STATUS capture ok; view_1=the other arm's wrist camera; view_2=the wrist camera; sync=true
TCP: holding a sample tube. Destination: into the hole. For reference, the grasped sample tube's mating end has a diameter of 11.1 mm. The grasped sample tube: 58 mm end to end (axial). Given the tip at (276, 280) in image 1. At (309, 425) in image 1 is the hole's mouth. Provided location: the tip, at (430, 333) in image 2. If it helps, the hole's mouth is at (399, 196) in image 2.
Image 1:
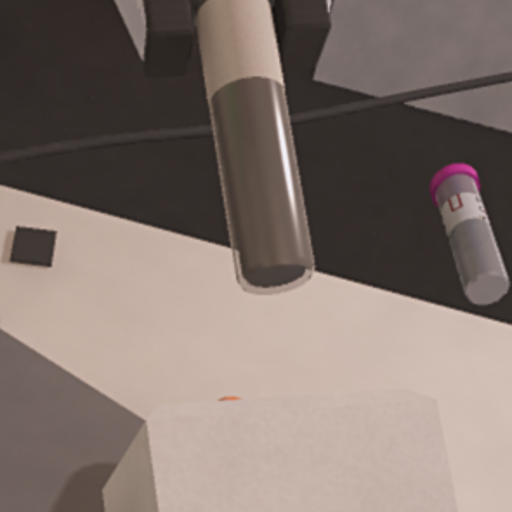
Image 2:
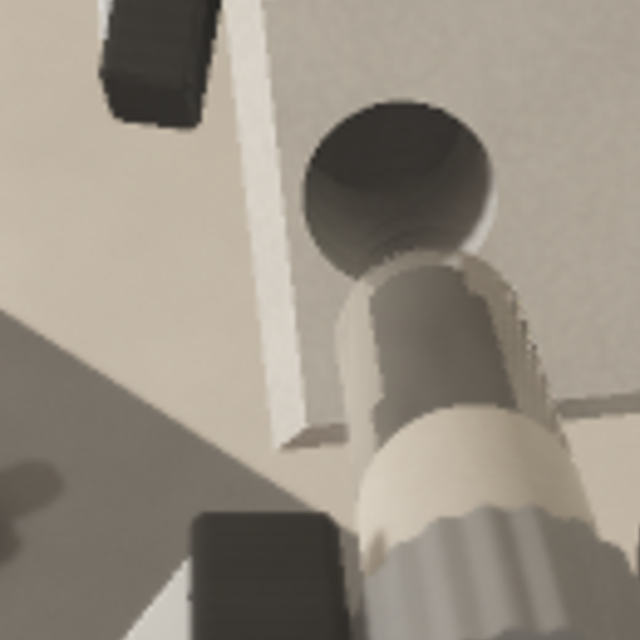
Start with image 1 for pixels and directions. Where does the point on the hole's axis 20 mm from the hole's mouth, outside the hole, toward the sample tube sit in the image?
(285, 287)
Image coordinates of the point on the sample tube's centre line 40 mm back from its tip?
(235, 31)
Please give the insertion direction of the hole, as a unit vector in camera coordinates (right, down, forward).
[0.14, 0.97, -0.19]
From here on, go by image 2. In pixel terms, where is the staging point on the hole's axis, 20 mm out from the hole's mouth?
(421, 283)
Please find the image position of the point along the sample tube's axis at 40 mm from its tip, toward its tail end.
(492, 606)
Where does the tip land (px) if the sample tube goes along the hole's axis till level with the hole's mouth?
(405, 231)
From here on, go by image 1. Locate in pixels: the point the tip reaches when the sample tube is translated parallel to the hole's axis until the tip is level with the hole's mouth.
(301, 431)
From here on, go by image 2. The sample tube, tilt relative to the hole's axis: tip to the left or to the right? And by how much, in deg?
0°
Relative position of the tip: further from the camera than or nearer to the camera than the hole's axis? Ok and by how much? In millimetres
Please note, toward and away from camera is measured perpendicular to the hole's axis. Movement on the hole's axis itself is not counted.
Further, 2.4 mm
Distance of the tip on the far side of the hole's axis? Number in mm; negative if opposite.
2.4
